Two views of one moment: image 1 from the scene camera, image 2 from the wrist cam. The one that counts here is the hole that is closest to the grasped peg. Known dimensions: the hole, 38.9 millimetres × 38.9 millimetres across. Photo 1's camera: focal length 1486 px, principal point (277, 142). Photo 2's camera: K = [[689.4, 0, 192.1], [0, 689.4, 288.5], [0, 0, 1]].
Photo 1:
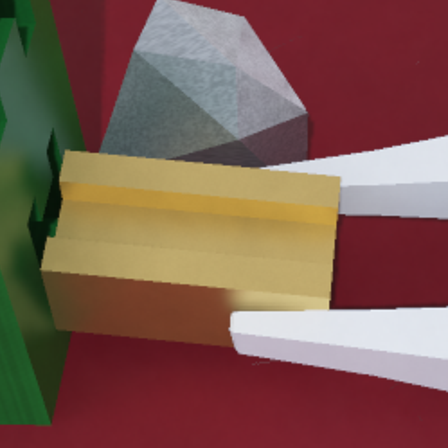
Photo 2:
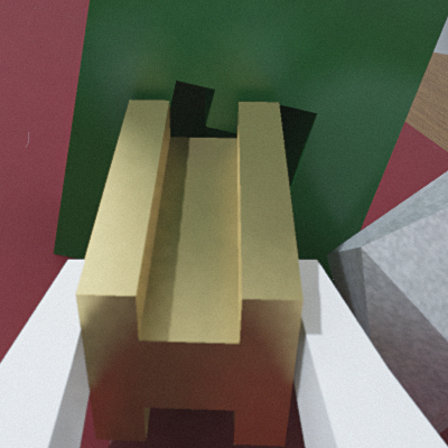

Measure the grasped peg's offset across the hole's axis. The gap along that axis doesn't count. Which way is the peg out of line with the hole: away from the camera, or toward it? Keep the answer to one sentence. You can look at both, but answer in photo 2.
It is out of line toward the camera.
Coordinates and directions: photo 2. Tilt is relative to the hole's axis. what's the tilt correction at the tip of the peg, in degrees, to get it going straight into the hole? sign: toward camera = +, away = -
-6°
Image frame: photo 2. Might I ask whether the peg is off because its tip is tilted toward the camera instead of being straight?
Yes
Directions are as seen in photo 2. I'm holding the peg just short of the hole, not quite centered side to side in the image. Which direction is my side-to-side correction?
Rightward.
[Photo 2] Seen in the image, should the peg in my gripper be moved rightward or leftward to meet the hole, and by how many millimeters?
Rightward, 7.2 mm
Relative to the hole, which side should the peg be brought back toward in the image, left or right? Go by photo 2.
Right
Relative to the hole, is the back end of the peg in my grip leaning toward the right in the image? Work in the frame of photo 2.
No
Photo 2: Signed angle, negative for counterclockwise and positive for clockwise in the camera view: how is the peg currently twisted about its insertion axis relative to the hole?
-13°
